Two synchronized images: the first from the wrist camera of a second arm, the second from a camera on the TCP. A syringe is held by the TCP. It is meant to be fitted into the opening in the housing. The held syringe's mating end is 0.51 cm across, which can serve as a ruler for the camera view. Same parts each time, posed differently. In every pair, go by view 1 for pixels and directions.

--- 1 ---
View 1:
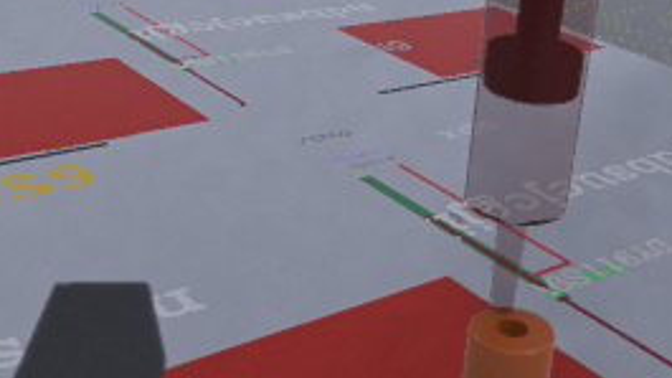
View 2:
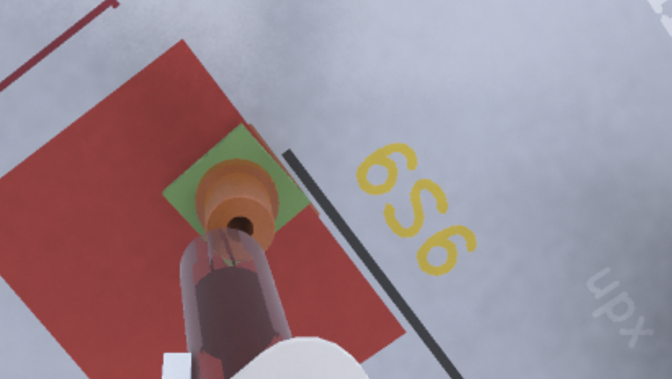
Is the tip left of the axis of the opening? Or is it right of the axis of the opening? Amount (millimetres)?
Left, 2 mm
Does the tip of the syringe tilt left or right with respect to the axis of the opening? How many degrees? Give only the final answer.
Left, 1°
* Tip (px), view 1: (501, 307)

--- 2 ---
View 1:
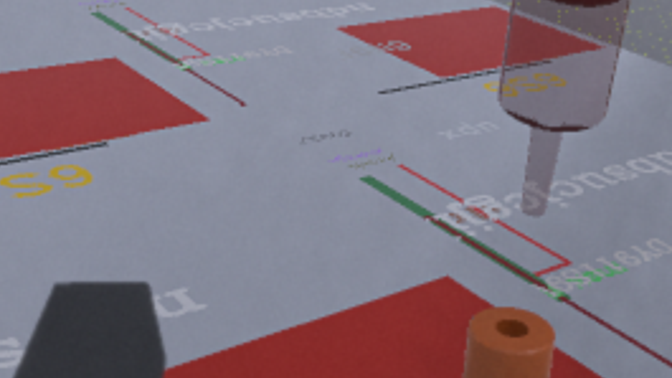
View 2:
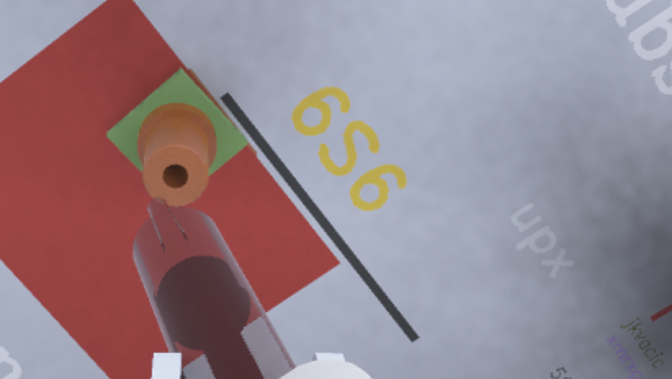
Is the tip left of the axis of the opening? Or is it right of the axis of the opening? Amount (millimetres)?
Right, 1 mm
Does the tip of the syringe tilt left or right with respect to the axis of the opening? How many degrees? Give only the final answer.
Left, 2°
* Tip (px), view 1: (533, 208)

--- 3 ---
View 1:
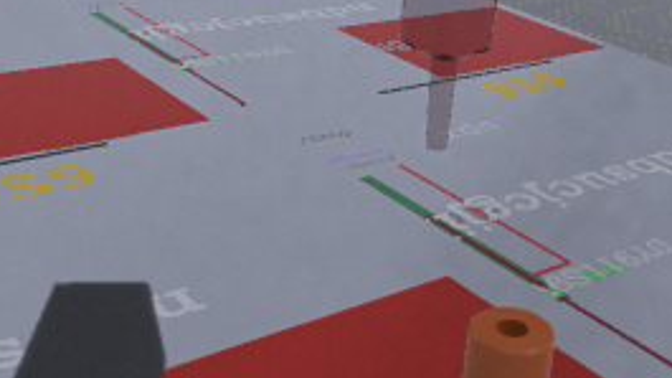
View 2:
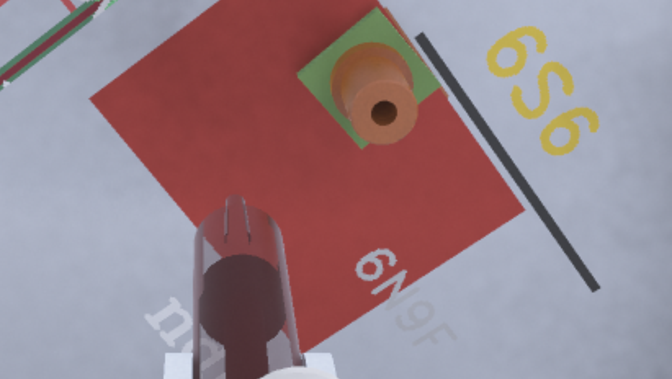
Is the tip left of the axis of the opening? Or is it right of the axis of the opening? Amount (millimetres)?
Left, 17 mm
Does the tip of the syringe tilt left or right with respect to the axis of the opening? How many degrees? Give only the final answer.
0°
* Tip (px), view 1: (436, 146)

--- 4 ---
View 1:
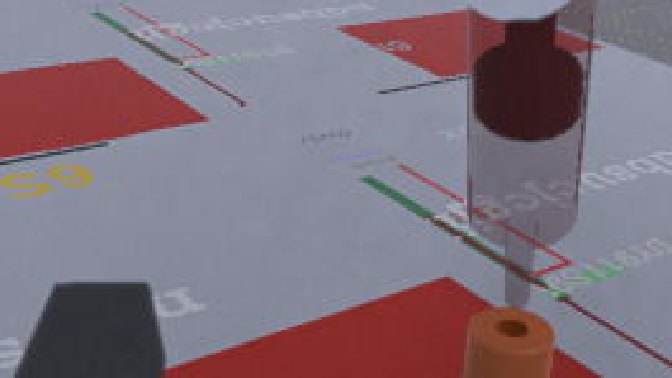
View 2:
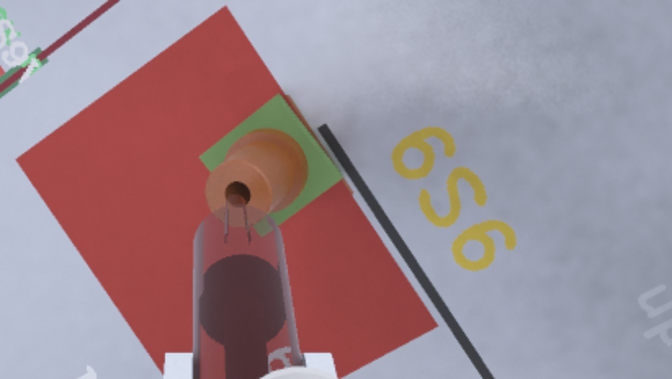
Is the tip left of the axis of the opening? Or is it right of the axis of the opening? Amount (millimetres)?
0 mm
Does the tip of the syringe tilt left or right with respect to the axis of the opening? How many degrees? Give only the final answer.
Right, 3°
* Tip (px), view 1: (517, 299)

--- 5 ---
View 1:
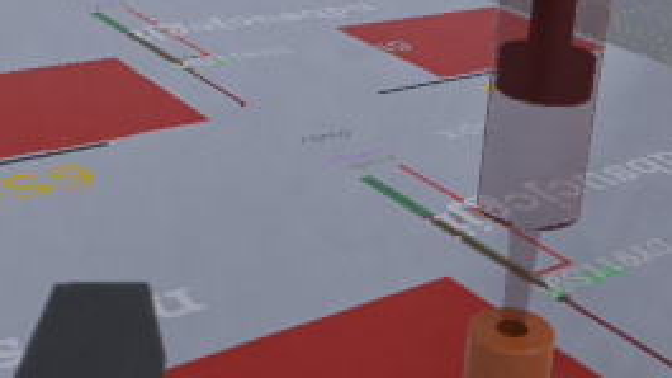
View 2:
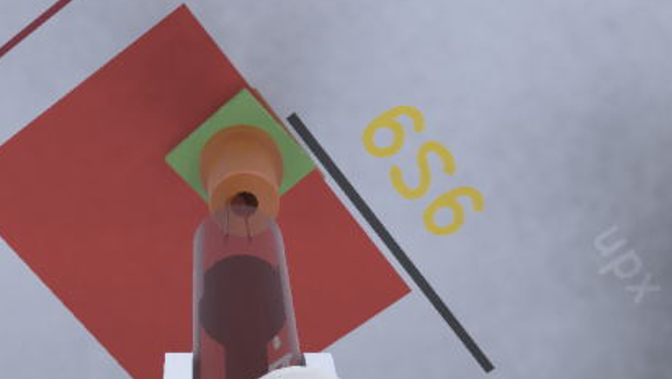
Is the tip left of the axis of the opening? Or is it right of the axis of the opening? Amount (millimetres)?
0 mm
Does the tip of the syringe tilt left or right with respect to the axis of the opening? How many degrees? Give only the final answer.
0°
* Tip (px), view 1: (514, 318)
